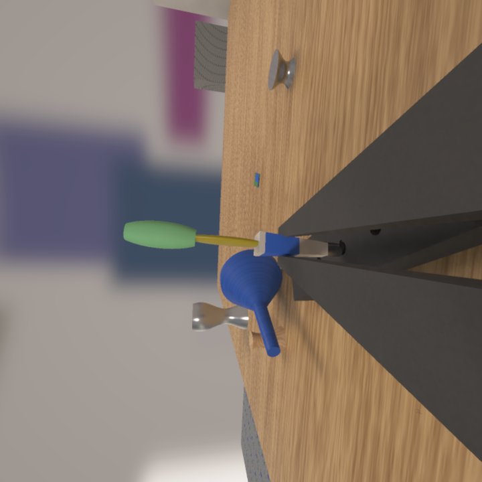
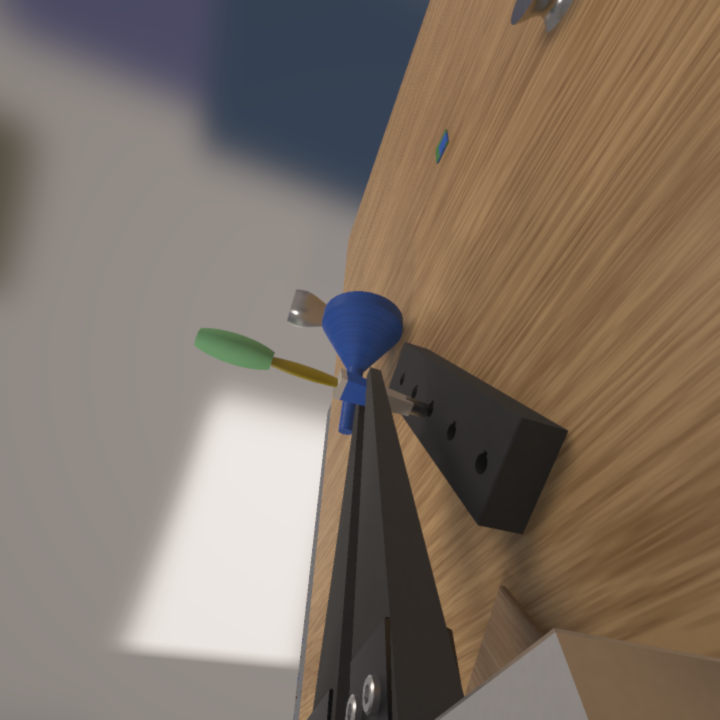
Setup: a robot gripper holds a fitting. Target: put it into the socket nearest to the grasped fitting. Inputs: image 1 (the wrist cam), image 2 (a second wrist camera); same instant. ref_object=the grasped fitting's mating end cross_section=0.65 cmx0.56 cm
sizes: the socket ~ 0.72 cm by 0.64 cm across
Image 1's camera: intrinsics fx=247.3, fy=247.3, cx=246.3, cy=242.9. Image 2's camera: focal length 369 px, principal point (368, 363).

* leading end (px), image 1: (339, 251)
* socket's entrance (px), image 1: (341, 248)
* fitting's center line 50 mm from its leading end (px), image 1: (232, 241)
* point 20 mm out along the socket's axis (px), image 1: (301, 247)
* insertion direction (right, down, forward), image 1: [0.98, 0.03, 0.19]
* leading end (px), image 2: (425, 412)
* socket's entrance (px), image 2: (430, 409)
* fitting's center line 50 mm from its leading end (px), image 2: (311, 374)
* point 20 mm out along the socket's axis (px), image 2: (385, 397)
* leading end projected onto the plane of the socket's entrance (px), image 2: (428, 413)
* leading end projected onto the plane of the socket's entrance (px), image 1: (342, 251)

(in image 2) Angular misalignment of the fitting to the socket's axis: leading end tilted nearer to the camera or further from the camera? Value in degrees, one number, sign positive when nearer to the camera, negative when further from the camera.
-1

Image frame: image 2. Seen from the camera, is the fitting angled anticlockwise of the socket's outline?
No

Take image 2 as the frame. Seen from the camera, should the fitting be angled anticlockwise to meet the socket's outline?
Yes

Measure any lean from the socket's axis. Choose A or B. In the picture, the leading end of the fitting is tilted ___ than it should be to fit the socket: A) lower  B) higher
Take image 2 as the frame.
A

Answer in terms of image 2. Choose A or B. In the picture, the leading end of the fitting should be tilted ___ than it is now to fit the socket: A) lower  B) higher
B
